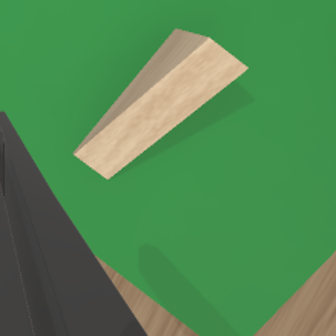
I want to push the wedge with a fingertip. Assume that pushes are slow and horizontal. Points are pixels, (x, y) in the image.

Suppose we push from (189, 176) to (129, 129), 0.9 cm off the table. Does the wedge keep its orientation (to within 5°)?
No

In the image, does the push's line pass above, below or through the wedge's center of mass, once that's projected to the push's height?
Below it

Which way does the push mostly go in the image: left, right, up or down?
left
